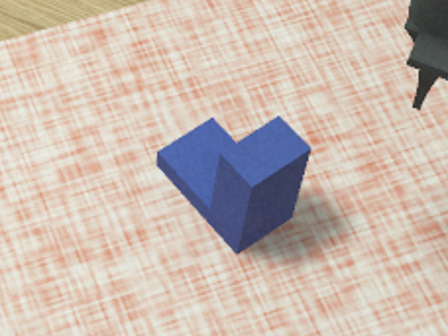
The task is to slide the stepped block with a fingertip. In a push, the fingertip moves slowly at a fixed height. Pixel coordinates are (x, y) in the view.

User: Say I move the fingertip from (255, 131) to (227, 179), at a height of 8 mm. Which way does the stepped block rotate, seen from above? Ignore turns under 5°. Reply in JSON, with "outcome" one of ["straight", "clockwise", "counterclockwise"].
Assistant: {"outcome": "counterclockwise"}
